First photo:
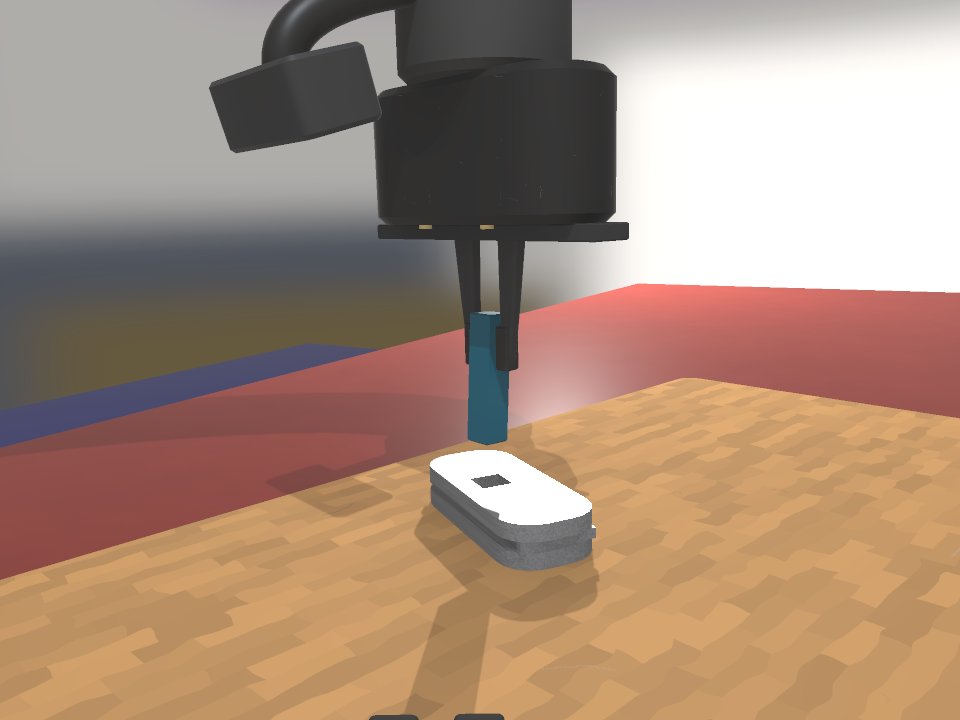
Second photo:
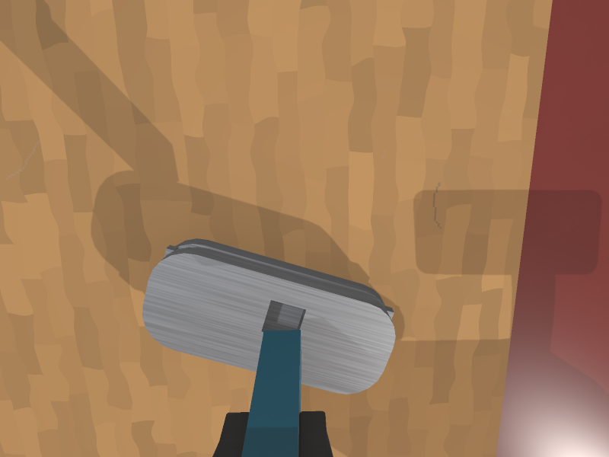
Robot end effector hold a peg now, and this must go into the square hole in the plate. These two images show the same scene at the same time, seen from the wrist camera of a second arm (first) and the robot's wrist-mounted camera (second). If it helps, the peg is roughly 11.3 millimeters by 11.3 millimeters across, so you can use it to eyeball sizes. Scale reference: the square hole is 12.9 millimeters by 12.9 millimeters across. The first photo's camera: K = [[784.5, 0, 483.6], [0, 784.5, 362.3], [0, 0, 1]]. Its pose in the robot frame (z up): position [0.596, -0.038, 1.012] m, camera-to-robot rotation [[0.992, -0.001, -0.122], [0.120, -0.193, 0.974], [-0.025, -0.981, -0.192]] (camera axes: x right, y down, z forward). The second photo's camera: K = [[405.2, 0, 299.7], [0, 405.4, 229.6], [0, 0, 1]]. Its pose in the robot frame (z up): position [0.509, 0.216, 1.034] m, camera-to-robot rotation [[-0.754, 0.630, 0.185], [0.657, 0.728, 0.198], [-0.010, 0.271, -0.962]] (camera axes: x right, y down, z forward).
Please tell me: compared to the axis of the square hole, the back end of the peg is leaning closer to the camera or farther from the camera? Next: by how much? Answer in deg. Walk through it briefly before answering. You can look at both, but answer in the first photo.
If it were straight, the peg would be seen about 73° from end-on
It's seen about 75° from end-on
Its back end leans 75 - 73 = 2° farther from the camera, so its leading end points closer to the camera
Answer: farther, 2 degrees

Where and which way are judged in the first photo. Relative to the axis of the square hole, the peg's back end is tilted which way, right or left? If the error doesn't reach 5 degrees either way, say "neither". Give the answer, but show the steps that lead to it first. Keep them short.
Leading end at (487,440)
50 mm back along its center line: (490,316)
If it were straight, that would be at (484,317)
The difference has a component of 6.3 px right
At about 2.56 px/mm, that's 6.3 / 2.56 = 2.5 mm
Its back end leans asin(2.5 / 50) = 3° that way, so its leading end points left
Answer: neither

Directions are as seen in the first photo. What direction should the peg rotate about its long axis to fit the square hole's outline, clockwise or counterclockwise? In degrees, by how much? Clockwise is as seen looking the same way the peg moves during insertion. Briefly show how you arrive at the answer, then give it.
Across its leading end, its midline runs from (478,442) to (496,438)
Matched to the square hole, that would run from (475,441) to (498,439)
So it's rolled about 18° counterclockwise
Answer: clockwise, 18 degrees

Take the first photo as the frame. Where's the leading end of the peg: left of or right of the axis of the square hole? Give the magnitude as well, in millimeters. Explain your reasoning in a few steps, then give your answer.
Leading end at (487,440), square hole at (490,481)
Gap along the axis ≈ 17.0 mm
Pushed straight in, it lands at (488,481)
Its miss has a component of 2.7 px left
Scale that way ≈ 2.46 px/mm
Offset = 2.7 / 2.46 = 1.1 mm
Answer: left, 1.1 mm

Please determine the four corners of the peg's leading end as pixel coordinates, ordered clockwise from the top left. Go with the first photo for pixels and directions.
(469,440), (487,436), (505,441), (486,445)

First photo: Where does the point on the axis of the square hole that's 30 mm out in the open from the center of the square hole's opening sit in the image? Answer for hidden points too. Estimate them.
(489,409)

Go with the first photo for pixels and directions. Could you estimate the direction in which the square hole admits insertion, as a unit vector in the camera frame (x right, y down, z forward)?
[0.02, 0.98, 0.19]

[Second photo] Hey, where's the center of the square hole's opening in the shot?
(283,320)

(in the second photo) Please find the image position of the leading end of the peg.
(283,344)

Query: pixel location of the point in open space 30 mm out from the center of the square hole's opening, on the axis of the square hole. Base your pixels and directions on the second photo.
(278,372)

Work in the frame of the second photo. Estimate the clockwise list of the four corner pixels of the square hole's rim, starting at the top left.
(270,299), (306,309), (295,340), (261,331)

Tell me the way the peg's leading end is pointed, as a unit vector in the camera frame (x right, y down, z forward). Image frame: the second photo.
[0.02, -0.33, 0.94]

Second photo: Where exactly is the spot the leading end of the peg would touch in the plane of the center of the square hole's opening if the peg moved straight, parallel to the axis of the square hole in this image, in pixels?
(285,318)

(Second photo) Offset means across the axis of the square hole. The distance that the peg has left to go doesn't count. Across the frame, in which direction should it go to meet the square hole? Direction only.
left
